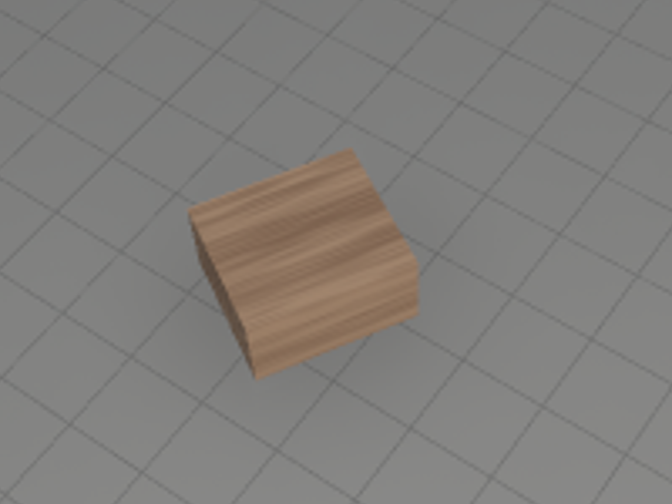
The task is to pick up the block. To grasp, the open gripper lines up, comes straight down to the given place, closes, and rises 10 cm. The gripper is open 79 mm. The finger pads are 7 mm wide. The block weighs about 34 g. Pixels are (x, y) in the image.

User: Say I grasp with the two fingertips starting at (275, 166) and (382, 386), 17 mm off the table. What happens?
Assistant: It's held firmly, and lifts cleanly.
